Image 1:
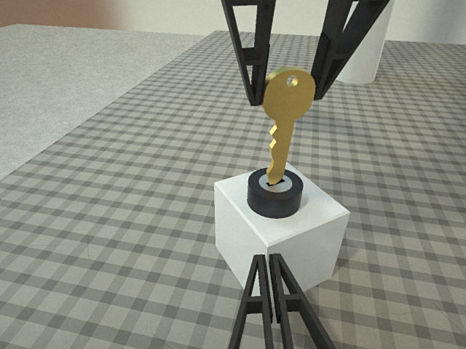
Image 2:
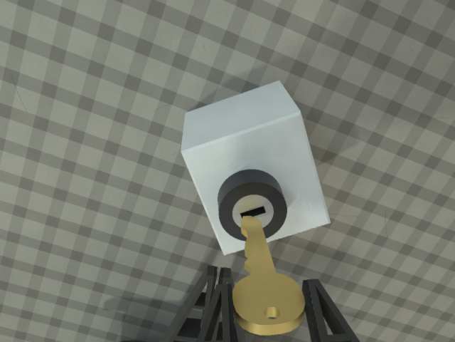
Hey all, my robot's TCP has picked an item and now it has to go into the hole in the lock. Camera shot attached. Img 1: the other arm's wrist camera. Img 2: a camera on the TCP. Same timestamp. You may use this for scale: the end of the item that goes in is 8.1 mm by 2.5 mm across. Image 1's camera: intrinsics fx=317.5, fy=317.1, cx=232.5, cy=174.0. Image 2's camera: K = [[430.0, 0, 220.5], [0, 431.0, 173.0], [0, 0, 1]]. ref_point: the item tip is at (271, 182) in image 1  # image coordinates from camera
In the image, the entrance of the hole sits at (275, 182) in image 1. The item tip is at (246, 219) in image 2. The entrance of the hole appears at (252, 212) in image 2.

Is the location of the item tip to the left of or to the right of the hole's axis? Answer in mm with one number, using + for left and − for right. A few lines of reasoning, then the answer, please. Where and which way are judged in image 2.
Tip at (246, 219), hole at (252, 212)
Gap along the axis ≈ 1.3 mm
Pushed straight in, it lands at (246, 217)
Its miss has a component of 7.2 px left
Scale that way ≈ 2.92 px/mm
Offset = 7.2 / 2.92 = 2.5 mm
Answer: 2.5

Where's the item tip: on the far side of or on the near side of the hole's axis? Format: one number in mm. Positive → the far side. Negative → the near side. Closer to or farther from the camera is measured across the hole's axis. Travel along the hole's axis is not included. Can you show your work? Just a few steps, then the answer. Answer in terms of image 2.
Image 2: tip at (246, 219), hole at (252, 212)
Image 1: tip at (271, 182), hole at (275, 182)
Let g be the gap along the axis, d the offset away from image 2's camera, and s the offset to the right in image 2
s ≈ -2.5 mm
In image 2 it looks 1.6 mm out along the axis: 0.52 g + 0.85 d + 0.01 s = 1.6
In image 1 it looks -0.3 mm out along the axis: 0.82 g - 0.5 d + 0.29 s = -0.3
Solving: g = 1.2 mm, d = 1.2 mm
Answer: 1.2

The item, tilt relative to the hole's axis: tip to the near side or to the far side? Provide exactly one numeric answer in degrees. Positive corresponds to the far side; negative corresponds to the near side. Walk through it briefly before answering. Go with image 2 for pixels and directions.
Tip at (246, 219)
30 mm back along its center line: (262, 279)
If it were straight, that would be at (256, 275)
The difference has a component of 4.5 px to the far side
At about 2.86 px/mm, that's 4.5 / 2.86 = 1.6 mm
Its back end leans asin(1.6 / 30) = 3° that way, so its tip points to the near side
Answer: -3

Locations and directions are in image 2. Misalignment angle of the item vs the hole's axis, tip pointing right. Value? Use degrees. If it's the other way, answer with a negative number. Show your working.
Tip at (246, 219)
30 mm back along its center line: (262, 279)
If it were straight, that would be at (256, 275)
The difference has a component of 4.6 px right
At about 3.6 px/mm, that's 4.6 / 3.6 = 1.3 mm
Its back end leans asin(1.3 / 30) = 2° that way, so its tip points left
Answer: -2

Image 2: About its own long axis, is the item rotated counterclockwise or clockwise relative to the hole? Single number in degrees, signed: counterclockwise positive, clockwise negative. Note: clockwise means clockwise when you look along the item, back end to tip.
-16

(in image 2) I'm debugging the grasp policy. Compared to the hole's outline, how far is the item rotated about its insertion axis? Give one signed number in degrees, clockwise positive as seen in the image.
16°

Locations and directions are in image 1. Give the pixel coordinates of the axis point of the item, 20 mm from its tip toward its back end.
(279, 141)

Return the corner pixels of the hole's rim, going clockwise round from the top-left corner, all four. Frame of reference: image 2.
(239, 213), (263, 205), (266, 212), (242, 220)

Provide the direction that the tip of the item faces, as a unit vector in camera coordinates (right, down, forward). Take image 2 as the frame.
[-0.09, -0.47, 0.88]

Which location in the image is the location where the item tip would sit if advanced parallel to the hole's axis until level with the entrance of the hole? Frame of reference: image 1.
(271, 184)

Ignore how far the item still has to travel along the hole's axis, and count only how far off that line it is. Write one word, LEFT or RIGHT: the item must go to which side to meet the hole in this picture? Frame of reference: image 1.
RIGHT

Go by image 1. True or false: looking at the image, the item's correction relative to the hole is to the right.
True
